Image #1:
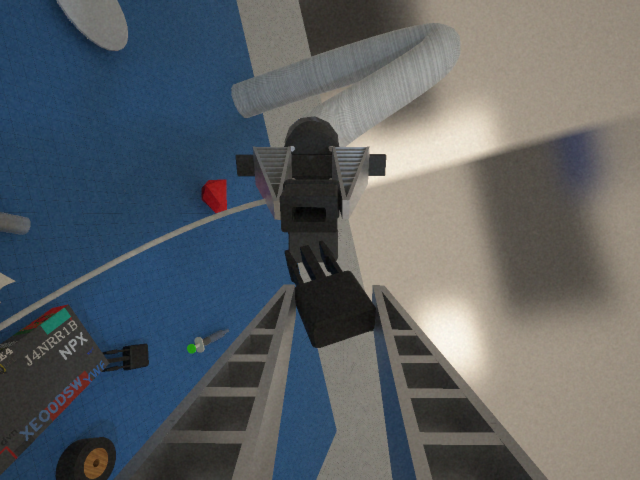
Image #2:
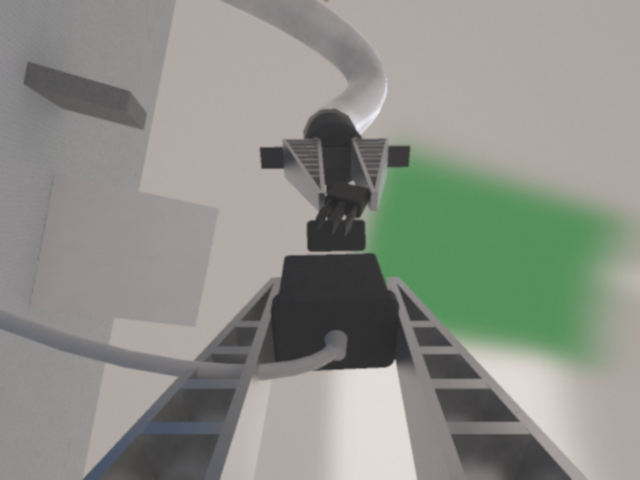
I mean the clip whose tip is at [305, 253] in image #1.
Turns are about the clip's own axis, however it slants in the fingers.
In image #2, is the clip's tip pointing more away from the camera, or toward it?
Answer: Toward
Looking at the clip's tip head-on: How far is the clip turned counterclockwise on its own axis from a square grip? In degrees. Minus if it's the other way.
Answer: -6
